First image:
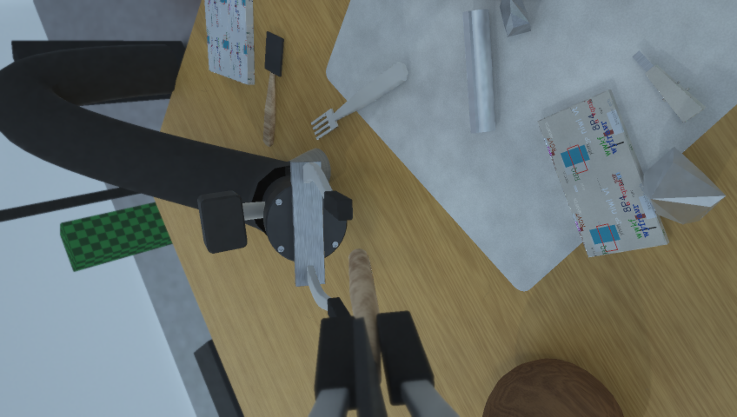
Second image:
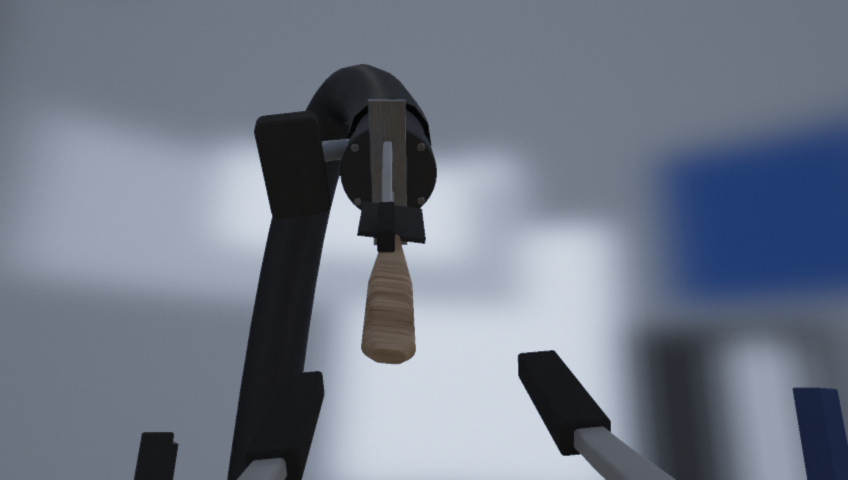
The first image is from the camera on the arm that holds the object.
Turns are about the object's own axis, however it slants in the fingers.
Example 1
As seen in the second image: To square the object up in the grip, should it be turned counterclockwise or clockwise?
counterclockwise
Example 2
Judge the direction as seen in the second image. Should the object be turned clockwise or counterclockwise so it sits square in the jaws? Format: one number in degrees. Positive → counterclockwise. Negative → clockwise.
9
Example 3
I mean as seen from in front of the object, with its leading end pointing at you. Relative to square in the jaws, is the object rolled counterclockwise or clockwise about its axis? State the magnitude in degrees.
clockwise, 9 degrees
